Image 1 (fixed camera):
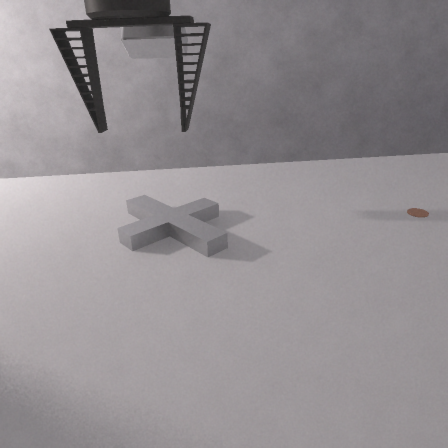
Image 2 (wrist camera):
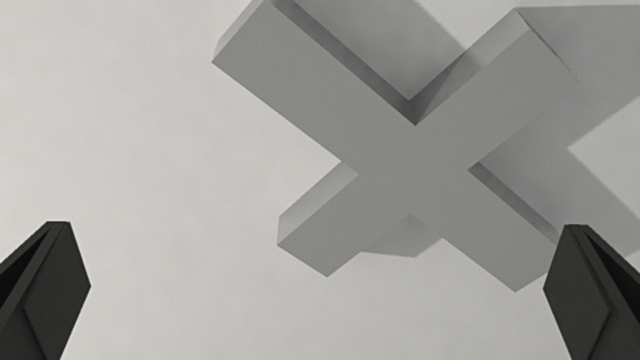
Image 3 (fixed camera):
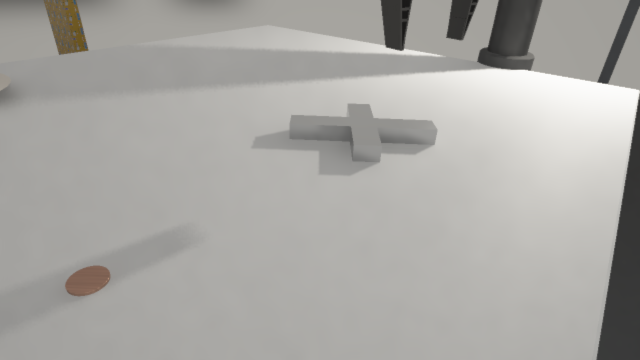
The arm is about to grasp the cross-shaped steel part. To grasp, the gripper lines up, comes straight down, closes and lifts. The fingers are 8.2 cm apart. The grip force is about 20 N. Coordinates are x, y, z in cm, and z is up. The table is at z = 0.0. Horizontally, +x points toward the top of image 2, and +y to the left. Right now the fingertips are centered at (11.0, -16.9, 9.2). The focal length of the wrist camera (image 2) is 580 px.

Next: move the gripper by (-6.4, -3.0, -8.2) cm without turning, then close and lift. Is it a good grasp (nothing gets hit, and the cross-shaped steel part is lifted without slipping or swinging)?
No

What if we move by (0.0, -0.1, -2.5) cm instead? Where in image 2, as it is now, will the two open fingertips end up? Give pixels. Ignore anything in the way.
(127, 170) and (520, 172)

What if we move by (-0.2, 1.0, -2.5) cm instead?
(76, 177) and (465, 179)

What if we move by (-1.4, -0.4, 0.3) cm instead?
(117, 321) and (564, 324)

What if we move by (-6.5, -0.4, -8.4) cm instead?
(215, 222) and (445, 223)

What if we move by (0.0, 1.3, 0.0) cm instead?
(7, 255) and (478, 257)

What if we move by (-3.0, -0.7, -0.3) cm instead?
(153, 349) and (544, 351)

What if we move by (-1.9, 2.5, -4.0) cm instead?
(53, 196) and (382, 198)
